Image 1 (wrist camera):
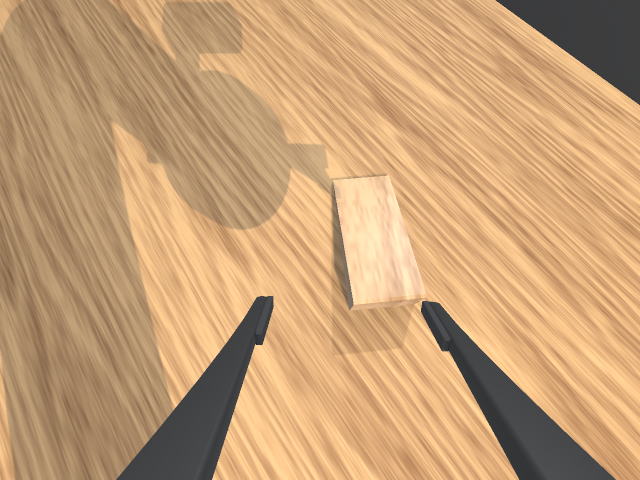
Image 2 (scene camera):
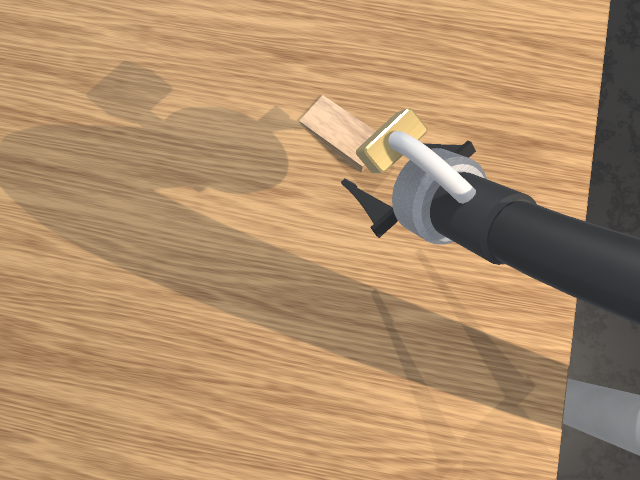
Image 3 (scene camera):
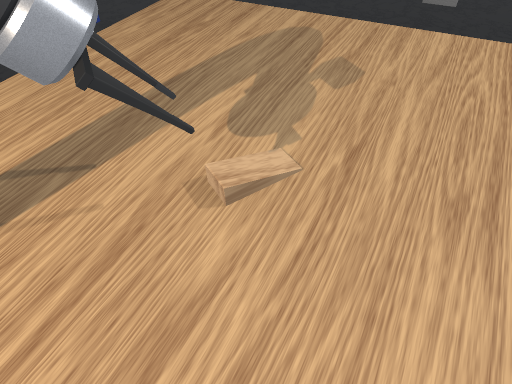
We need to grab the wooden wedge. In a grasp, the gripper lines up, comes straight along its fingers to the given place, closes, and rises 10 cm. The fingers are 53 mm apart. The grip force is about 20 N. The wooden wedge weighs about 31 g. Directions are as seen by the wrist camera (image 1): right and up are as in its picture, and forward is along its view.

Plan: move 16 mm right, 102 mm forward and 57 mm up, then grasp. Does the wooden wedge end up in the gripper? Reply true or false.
false
